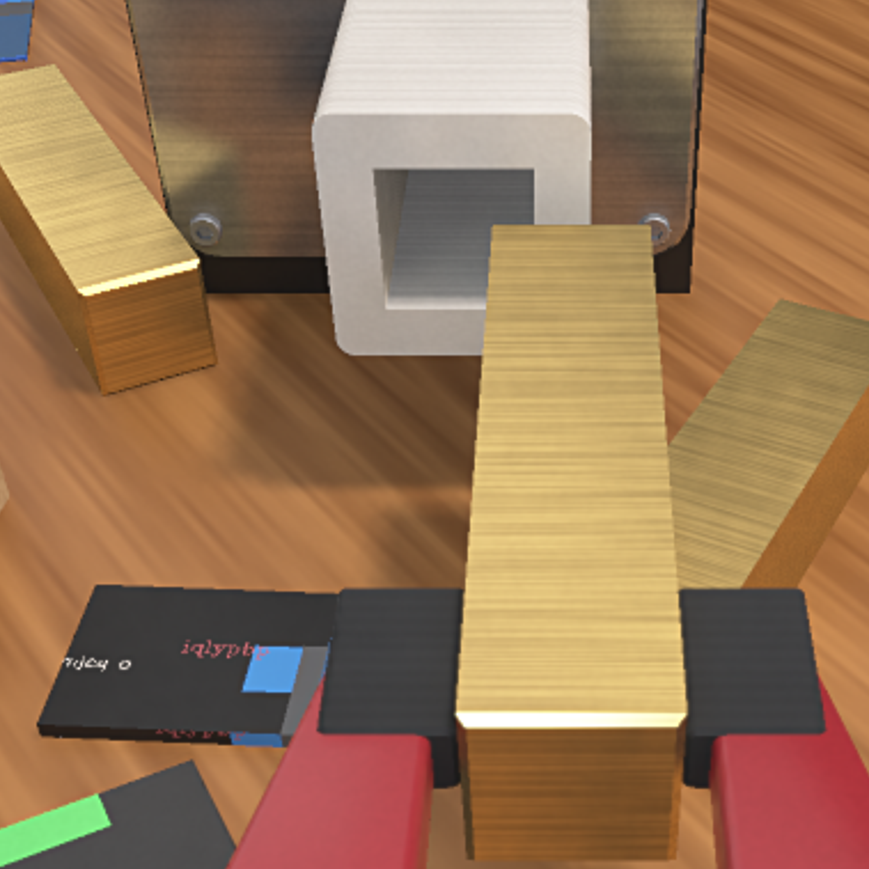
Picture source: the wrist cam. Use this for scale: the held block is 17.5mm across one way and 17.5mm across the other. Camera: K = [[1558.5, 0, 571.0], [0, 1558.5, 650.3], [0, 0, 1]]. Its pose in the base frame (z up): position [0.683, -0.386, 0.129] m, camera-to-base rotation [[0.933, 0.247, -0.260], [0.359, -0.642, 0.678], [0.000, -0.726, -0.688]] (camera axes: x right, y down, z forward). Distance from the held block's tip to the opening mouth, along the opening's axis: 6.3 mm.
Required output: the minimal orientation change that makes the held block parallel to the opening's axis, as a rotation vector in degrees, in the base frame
[0, 0, 0]
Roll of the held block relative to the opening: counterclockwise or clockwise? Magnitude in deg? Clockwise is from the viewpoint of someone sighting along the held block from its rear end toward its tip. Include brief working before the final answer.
Across its tip, its midline runs from (502, 290) to (640, 290)
Matched to the opening, that would run from (502, 290) to (640, 290)
So it's rolled about 0°
So: 0 degrees
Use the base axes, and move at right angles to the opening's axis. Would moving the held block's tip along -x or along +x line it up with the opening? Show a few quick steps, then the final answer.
Move right ≈ -13.5 mm, along [0.93, 0.36, -0.07]
Move to the far side ≈ -1.8 mm, along [-0.07, -0.03, -1.00]
x: -13.5 × 0.93 + -1.8 × -0.07 = -12.4 mm
So: -x
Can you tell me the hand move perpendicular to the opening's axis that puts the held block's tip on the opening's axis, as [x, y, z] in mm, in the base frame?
[-12.4, -4.8, 2.8]
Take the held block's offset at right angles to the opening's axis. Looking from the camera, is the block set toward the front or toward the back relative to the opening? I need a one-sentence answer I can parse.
It is set toward the back.
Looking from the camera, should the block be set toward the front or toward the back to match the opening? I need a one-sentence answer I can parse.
It should be set toward the front.
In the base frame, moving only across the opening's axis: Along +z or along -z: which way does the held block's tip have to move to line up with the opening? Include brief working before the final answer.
Move right ≈ -13.5 mm, along [0.93, 0.36, -0.07]
Move to the far side ≈ -1.8 mm, along [-0.07, -0.03, -1.00]
z: -13.5 × -0.07 + -1.8 × -1.0 = 2.7 mm
So: +z
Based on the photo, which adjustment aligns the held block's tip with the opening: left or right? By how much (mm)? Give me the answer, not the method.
Left, 13.5 mm
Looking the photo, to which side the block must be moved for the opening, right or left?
Left
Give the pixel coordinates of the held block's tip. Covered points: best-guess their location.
(571, 290)
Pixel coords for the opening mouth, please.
(457, 241)
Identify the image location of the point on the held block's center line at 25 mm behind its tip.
(571, 416)
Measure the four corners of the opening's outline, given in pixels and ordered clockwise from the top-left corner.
(372, 168), (533, 168), (536, 309), (385, 309)
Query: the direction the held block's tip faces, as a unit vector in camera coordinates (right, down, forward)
[0.00, -0.69, 0.73]
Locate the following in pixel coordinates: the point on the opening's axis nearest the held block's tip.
(454, 269)
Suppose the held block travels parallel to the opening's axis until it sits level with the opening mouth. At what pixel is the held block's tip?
(571, 262)
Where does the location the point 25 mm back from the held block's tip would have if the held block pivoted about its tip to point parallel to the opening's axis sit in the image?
(571, 416)
